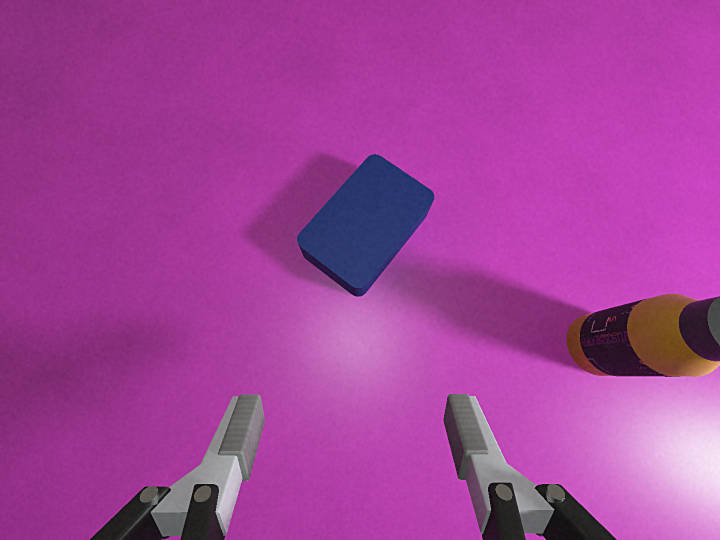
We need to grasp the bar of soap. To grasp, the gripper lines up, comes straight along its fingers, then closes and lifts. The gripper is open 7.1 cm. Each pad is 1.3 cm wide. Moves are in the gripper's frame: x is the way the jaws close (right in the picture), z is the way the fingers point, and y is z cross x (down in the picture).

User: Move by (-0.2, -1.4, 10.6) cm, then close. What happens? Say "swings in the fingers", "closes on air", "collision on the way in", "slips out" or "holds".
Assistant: slips out

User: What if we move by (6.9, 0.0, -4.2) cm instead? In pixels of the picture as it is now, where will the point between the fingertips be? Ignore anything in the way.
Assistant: (595, 528)

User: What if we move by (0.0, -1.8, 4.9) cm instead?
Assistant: (354, 300)

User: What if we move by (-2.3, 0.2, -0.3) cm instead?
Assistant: (294, 418)
